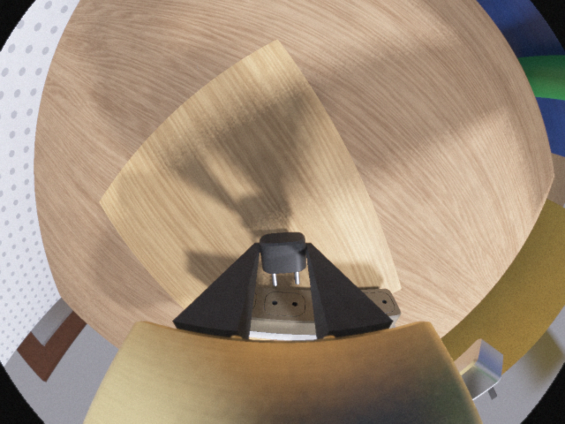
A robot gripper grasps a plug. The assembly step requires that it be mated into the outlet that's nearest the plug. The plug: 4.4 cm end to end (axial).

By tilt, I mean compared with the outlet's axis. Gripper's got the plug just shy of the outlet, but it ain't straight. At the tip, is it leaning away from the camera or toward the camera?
Toward

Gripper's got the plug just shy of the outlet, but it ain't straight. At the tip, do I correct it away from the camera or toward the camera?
Away

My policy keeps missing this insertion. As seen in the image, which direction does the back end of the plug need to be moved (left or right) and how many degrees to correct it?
Right, 8 degrees

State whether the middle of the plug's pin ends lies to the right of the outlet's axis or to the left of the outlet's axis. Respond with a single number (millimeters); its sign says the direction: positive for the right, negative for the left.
-0.1

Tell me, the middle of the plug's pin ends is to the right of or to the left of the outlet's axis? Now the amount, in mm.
Left, 0.1 mm

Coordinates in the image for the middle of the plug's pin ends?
[286, 284]

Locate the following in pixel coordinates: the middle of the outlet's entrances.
[284, 303]

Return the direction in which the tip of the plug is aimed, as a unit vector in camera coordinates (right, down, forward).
[0.08, 0.97, 0.23]

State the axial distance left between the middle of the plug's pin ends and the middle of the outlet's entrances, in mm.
27.2 mm

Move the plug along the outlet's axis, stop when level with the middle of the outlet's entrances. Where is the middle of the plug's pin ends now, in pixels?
[284, 304]
